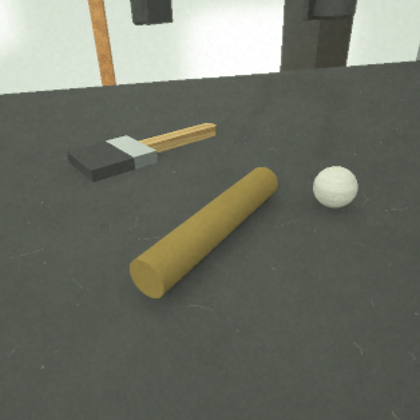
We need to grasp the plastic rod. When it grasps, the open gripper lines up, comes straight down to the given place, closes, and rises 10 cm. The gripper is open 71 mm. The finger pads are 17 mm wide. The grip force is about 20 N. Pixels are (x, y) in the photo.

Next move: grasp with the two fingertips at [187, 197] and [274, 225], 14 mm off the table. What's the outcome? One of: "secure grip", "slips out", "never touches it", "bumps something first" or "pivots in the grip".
secure grip
